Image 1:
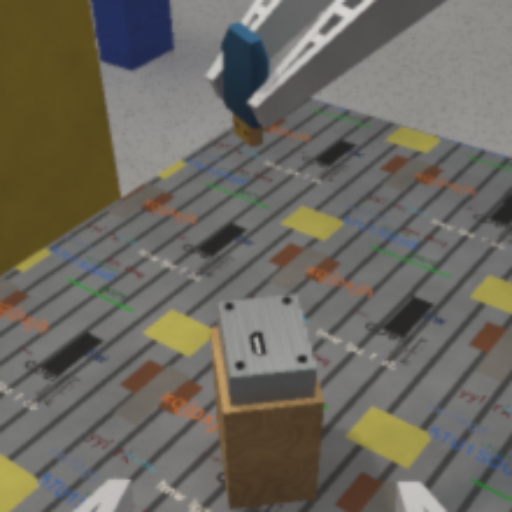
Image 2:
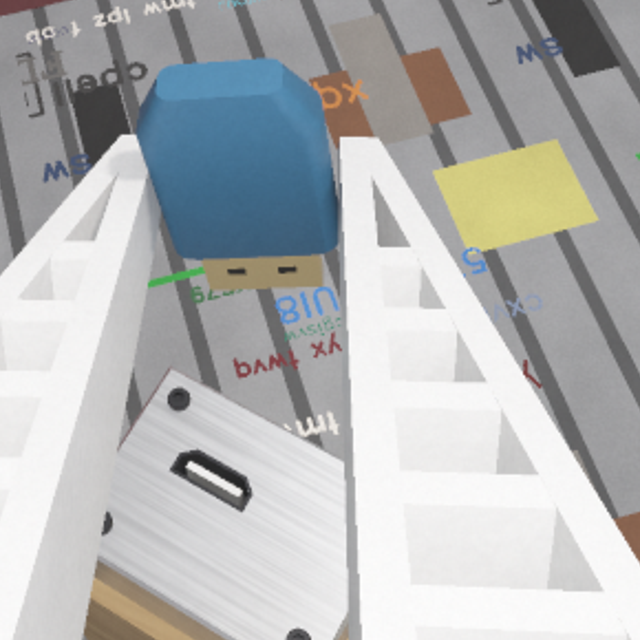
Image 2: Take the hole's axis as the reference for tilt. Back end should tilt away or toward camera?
toward

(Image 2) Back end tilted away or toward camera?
away

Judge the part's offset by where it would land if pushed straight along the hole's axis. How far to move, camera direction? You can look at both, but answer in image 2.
5.9 mm away from the camera.

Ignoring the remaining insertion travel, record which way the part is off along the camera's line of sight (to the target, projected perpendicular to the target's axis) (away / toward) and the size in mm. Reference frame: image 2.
Toward, 5.9 mm

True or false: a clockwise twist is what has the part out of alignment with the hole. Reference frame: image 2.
False

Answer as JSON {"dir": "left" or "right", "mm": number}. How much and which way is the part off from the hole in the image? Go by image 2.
{"dir": "right", "mm": 11.0}

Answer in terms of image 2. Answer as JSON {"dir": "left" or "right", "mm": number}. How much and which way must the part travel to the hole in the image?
{"dir": "left", "mm": 11.0}

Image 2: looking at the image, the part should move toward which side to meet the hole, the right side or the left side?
the left side

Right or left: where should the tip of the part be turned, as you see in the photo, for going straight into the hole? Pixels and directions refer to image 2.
left

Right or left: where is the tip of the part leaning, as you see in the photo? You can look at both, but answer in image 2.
right

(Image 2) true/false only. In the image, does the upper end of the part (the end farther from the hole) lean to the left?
true
